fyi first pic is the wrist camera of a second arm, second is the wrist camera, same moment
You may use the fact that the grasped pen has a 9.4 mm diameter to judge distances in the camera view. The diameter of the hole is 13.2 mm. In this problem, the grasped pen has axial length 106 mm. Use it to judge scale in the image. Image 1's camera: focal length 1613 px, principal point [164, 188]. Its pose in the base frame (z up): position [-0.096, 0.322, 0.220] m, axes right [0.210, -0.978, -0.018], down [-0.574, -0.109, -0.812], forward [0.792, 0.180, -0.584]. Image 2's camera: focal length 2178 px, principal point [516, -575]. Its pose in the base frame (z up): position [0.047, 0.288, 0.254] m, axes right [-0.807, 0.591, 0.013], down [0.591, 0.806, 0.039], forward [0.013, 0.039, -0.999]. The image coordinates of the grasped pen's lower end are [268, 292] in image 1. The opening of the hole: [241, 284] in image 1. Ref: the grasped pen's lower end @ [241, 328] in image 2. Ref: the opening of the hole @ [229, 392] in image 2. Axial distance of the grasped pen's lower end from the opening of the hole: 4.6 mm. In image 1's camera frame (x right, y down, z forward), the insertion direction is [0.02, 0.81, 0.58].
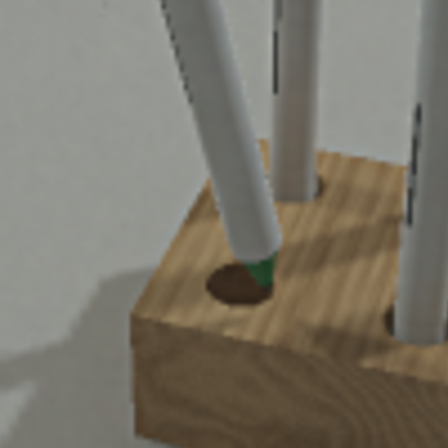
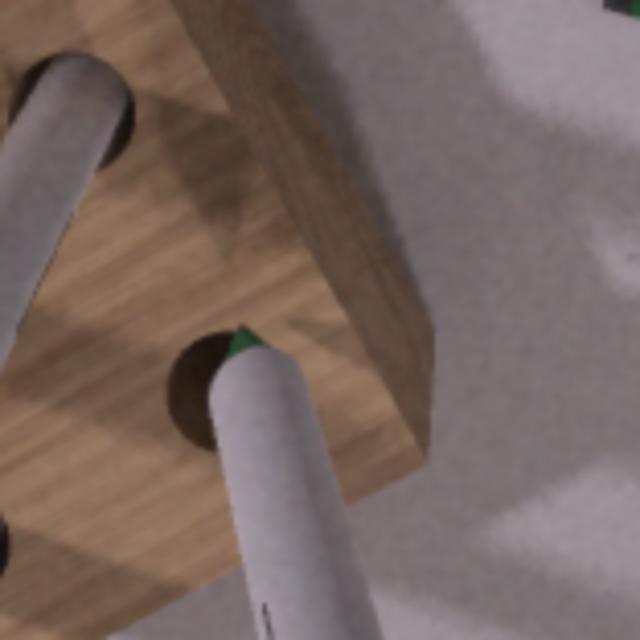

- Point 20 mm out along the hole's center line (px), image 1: [242, 197]
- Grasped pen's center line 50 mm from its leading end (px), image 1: [212, 81]
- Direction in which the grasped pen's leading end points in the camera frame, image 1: [0.22, 0.71, 0.66]
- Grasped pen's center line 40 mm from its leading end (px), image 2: [300, 558]
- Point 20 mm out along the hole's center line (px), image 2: [204, 494]
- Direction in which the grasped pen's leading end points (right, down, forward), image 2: [-0.25, -0.08, 0.97]
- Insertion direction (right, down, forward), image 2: [-0.01, -0.04, 1.00]
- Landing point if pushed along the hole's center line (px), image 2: [246, 308]
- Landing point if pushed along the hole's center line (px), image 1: [268, 312]
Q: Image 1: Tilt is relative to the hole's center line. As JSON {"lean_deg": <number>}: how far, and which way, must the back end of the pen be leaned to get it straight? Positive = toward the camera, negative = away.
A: {"lean_deg": -8}
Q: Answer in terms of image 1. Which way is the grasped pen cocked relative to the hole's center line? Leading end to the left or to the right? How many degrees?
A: Right, 11°
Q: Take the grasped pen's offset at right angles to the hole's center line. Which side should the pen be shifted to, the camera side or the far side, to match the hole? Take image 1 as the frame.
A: The far side, 7.7 mm.
